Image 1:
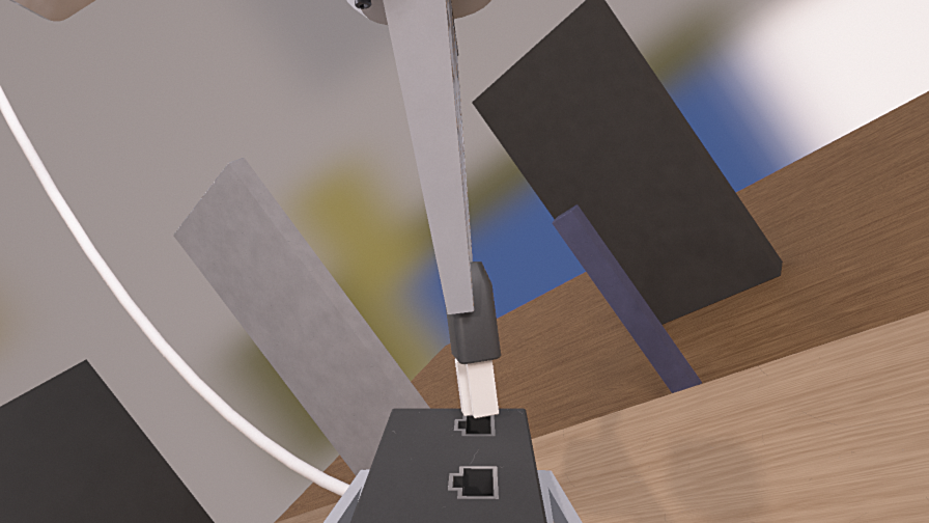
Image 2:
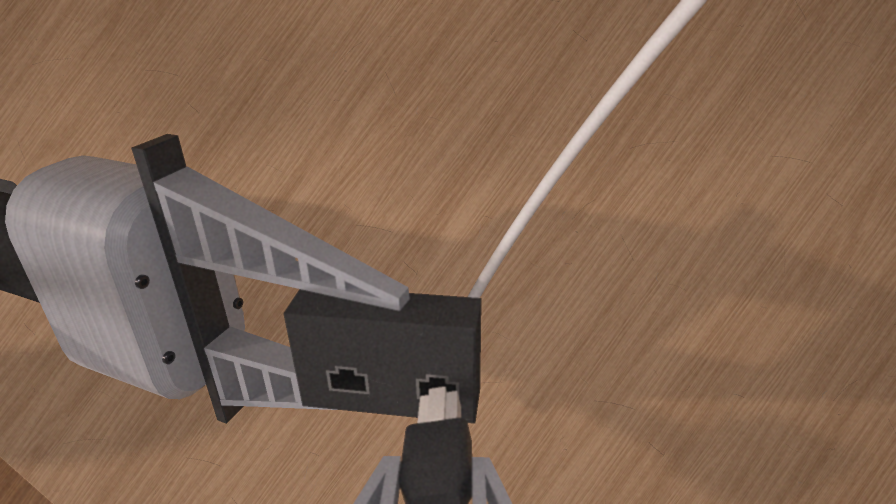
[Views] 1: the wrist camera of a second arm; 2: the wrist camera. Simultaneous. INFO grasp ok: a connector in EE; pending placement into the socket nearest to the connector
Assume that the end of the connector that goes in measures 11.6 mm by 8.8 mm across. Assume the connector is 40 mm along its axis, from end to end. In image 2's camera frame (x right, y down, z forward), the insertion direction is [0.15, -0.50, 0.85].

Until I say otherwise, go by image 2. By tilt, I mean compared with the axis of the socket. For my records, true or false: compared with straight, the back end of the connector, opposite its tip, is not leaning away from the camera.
True
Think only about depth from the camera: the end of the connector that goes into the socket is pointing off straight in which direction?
Away from the camera
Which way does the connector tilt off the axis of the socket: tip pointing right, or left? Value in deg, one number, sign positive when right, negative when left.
-6
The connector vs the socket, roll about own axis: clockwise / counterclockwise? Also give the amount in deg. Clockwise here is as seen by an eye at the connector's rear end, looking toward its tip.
11° counterclockwise
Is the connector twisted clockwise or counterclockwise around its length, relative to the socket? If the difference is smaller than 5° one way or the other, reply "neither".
Counterclockwise
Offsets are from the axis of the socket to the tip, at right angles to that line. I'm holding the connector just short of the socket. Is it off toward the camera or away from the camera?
It's off away from the camera.
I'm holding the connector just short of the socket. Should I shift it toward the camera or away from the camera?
I should shift it toward the camera.
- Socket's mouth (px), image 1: (478, 424)
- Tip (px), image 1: (482, 410)
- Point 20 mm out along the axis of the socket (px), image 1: (478, 353)
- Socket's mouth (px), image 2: (437, 390)
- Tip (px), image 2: (440, 401)
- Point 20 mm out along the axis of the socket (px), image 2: (426, 440)
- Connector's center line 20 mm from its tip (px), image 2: (438, 447)
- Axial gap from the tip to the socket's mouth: 3.4 mm
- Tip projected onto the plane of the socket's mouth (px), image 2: (442, 394)
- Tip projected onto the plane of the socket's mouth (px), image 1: (482, 422)
